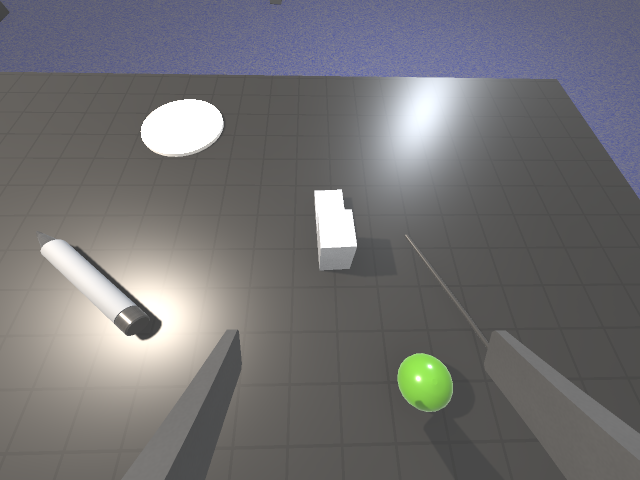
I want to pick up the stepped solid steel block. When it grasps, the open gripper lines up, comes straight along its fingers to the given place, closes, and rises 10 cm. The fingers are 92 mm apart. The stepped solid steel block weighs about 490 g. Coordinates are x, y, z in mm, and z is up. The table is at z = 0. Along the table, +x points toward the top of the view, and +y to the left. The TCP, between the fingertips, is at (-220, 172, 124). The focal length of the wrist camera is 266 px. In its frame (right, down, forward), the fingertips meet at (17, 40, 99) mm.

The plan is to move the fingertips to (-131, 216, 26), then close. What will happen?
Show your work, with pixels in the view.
Open fingertips: (230, 245) and (339, 246)
Their height above the table: 26 mm
Way in: a finger hits the stepped solid steel block at (341, 246).
Answer: A finger hits the stepped solid steel block on the way in.
